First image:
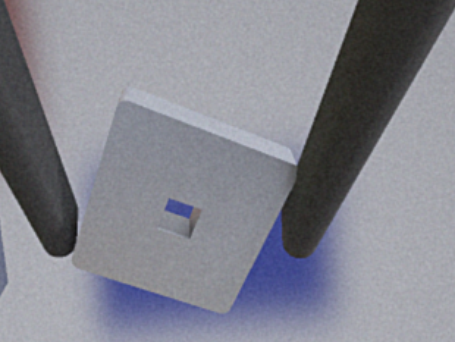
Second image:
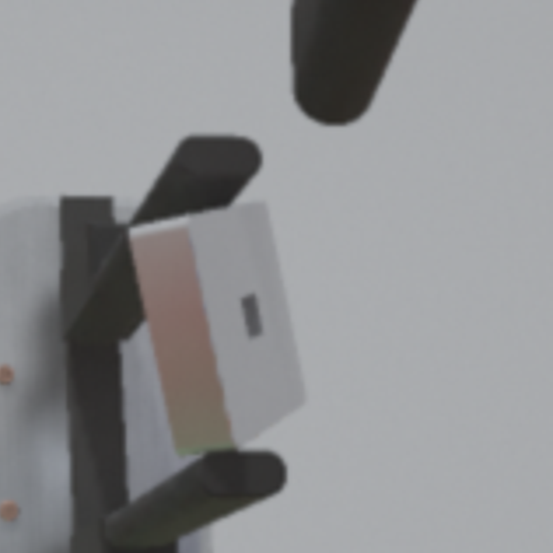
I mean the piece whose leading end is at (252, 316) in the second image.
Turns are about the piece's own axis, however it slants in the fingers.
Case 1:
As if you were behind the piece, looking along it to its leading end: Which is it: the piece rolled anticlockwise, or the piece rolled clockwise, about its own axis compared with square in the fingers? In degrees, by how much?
20° clockwise
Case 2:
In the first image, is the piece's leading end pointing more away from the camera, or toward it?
Away
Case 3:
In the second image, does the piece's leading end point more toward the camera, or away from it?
Toward
